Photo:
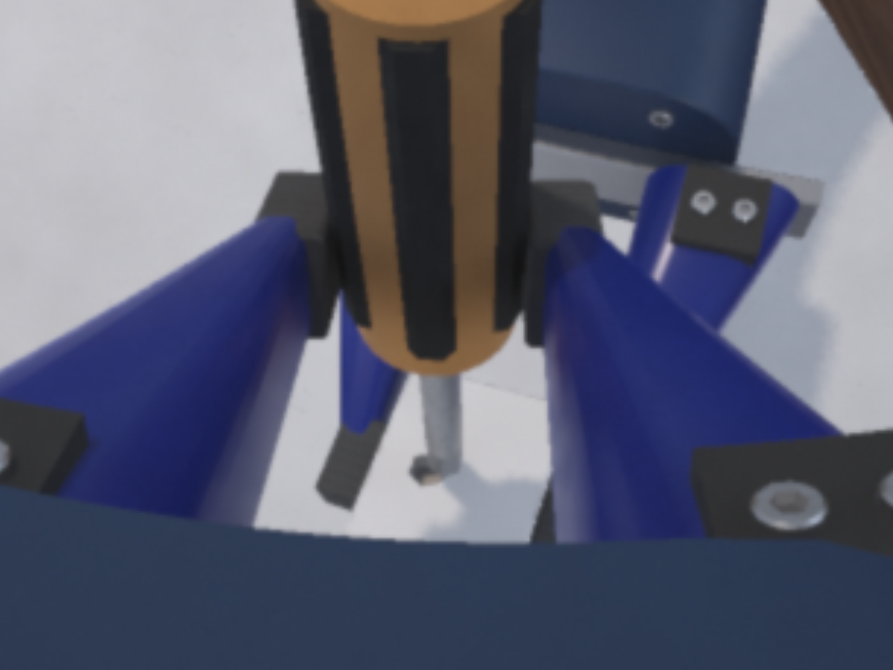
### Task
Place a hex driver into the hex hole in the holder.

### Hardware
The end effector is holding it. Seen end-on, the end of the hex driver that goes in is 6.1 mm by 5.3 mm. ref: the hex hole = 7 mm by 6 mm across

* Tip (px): [445, 463]
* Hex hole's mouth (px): [428, 469]
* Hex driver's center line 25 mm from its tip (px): [442, 409]
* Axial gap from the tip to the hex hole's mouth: 1 mm
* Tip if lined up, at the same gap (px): [428, 467]
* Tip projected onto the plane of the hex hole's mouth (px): [445, 465]

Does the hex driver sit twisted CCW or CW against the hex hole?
It sits twisted 9° CCW.

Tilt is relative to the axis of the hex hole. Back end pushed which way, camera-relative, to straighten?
Toward the camera.

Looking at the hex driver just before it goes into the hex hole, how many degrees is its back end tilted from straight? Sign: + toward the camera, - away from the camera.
-3°

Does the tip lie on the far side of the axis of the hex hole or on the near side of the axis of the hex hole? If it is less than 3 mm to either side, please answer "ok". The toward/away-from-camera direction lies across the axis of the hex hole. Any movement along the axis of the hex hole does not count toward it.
ok

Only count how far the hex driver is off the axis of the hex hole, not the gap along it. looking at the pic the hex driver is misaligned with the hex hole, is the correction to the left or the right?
to the left

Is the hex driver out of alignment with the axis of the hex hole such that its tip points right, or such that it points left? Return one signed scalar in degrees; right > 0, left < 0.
0
